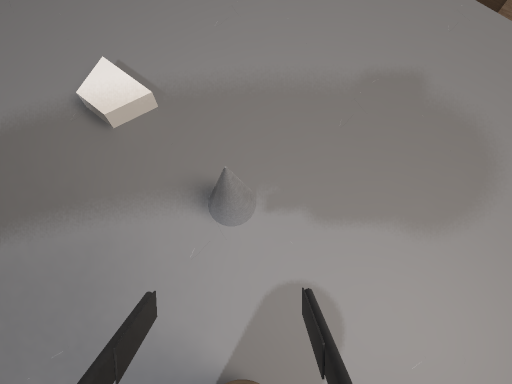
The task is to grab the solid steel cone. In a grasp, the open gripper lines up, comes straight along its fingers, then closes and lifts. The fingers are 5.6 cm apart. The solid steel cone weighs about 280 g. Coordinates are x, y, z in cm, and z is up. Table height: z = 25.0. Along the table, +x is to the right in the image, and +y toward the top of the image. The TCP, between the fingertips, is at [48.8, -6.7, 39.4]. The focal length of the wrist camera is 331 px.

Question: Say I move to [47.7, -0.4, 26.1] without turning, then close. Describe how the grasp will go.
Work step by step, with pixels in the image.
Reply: Open fingertips: [197, 237] and [264, 236]
Their height above the table: 1.1 cm
Way in: clear.
Between the pads: nothing. They close 1.7 cm to the side of it.
Answer: The fingers miss it, and close on air.

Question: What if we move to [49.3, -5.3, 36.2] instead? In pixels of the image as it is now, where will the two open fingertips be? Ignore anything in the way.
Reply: [188, 280] and [302, 278]

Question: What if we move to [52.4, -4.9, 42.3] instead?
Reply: [250, 240] and [422, 237]

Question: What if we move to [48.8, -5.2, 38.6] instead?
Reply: [165, 270] and [297, 267]

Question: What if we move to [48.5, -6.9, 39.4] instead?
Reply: [148, 310] and [294, 307]
